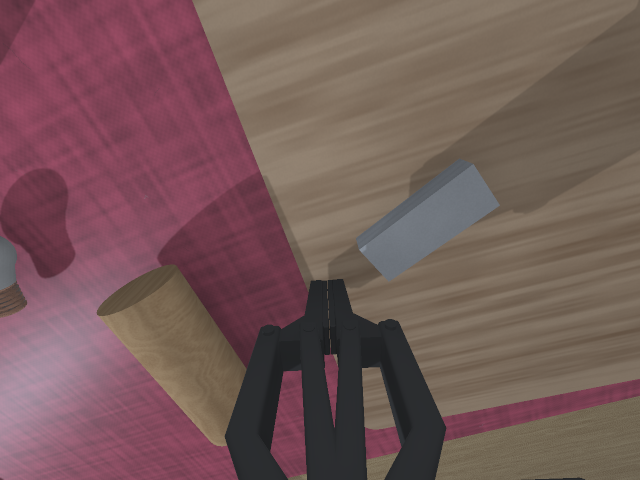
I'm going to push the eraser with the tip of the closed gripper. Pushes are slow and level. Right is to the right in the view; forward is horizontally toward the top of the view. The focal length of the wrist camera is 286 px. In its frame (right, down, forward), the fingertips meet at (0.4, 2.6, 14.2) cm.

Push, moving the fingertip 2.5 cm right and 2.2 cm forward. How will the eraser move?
It slides along with almost no turn.

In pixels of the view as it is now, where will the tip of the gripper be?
(381, 252)

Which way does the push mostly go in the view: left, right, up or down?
right

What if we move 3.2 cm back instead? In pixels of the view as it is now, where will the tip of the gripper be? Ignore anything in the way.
(326, 341)
